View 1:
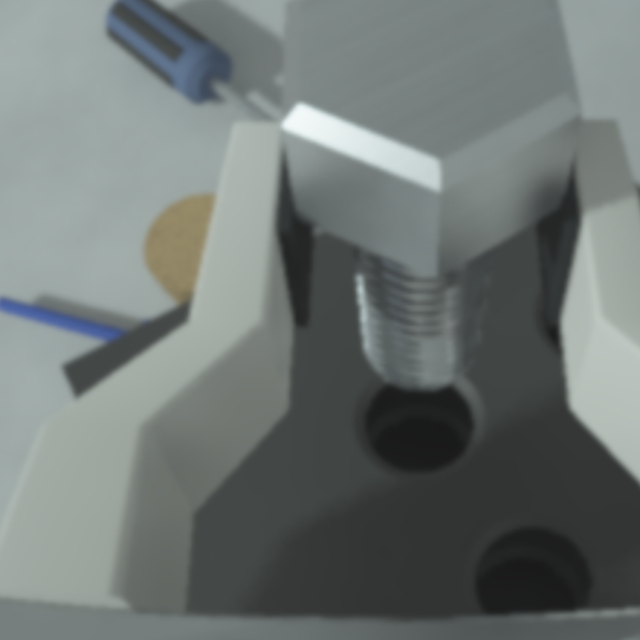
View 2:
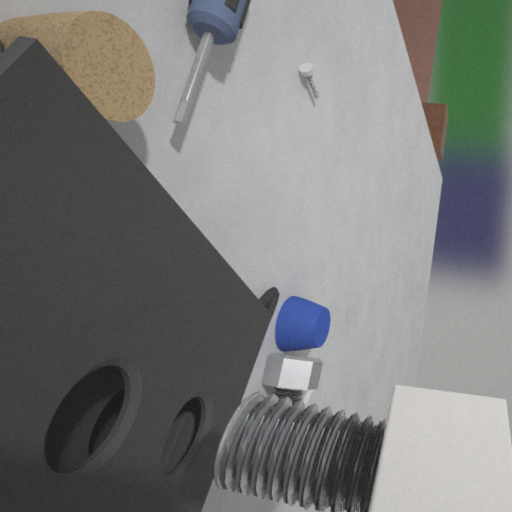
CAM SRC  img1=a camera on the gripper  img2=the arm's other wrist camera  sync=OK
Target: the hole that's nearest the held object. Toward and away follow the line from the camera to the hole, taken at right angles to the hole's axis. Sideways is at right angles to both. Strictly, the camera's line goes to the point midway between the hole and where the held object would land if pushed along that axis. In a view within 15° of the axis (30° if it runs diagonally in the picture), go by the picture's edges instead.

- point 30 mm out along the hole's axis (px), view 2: [236, 440]
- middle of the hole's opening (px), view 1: [419, 419]
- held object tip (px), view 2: [239, 437]
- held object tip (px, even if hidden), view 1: [421, 338]
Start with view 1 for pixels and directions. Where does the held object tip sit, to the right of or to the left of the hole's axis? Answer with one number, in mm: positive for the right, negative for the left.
0
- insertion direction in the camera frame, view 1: [0.02, 0.60, 0.80]
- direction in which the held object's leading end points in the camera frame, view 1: [0.01, 0.55, 0.83]
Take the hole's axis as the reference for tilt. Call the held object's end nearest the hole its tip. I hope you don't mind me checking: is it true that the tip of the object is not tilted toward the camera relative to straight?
Yes
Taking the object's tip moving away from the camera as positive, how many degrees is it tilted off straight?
3°
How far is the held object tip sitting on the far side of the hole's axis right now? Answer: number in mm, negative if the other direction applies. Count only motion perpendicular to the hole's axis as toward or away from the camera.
1
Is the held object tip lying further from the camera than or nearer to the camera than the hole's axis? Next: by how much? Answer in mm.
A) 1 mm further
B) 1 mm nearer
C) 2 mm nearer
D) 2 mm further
A
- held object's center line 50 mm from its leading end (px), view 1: [425, 161]
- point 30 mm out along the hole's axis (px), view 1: [420, 344]
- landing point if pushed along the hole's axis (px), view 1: [420, 415]
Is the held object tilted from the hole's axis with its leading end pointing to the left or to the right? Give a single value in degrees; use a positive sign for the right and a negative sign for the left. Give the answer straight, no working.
0
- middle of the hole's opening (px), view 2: [98, 417]
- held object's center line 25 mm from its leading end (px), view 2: [351, 463]
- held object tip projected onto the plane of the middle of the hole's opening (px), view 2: [102, 414]
